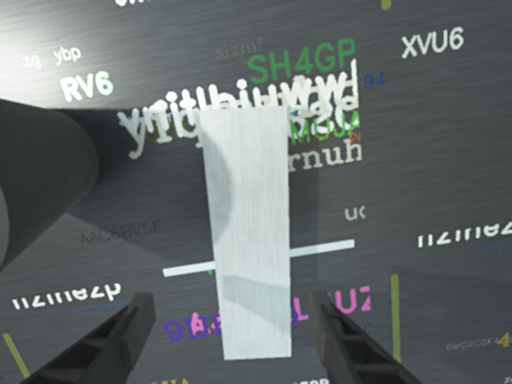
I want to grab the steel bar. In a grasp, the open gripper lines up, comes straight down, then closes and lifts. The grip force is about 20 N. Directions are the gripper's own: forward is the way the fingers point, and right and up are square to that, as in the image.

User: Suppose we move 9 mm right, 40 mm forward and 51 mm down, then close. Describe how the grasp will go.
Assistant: It swings in the fingers, since they grip too far from its center of mass.
